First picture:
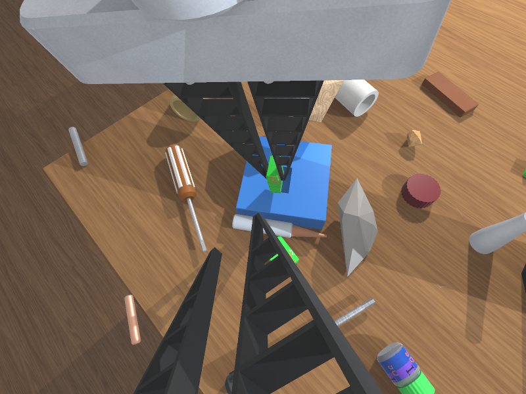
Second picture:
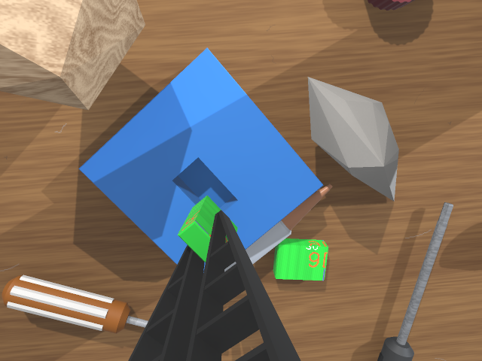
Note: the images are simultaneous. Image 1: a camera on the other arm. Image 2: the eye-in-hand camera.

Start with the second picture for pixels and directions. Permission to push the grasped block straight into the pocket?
No. Swing the grasped block's rear end 5° to the right and 6° toward the viewer, pivoting on its leading end. Shift the grasped block 6 mm to the left and 8 mm toward the viewer. Then push it straight in.
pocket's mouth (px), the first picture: (281, 179)
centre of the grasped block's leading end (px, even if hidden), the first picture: (277, 183)
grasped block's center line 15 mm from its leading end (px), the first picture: (275, 173)
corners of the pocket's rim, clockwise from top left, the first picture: (275, 165), (292, 167), (288, 193), (270, 190)
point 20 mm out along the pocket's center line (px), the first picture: (282, 167)
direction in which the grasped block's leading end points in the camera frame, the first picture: [0.16, 0.47, 0.87]
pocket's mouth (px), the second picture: (205, 190)
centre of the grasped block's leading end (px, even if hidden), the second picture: (215, 216)
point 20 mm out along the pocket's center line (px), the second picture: (201, 203)
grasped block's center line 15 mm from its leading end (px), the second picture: (209, 233)
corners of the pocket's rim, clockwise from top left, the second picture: (172, 180), (198, 157), (238, 200), (212, 222)
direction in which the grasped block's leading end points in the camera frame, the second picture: [0.08, -0.31, 0.95]
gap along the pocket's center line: 10 mm
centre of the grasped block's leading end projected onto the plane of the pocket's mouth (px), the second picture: (216, 209)
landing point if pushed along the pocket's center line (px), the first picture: (277, 188)
